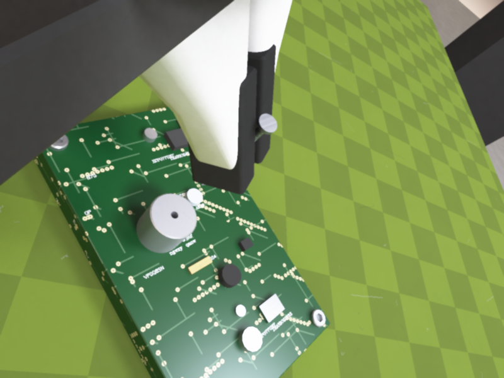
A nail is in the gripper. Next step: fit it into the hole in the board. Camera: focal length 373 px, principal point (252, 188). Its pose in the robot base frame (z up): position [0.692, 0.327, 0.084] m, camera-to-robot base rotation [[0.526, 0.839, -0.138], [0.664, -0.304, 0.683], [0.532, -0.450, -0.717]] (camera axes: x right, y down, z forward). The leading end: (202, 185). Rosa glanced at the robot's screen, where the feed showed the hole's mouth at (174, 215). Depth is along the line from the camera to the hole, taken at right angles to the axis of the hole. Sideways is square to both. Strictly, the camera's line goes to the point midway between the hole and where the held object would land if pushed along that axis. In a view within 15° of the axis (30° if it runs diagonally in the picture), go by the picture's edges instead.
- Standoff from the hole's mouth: 20 mm
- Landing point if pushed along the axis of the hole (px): (175, 213)

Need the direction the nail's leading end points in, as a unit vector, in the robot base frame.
[-0.09, 0.16, -0.98]

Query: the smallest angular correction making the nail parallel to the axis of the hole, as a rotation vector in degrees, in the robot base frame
[-9, -5, 0]

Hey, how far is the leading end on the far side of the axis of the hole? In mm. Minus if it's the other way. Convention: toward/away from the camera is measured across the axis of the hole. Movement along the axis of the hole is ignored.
1

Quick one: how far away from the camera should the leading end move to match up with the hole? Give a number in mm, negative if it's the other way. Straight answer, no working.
-1

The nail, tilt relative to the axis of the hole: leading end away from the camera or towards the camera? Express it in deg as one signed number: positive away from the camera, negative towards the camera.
11

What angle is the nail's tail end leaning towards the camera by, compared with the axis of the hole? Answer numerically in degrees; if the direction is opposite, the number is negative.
11
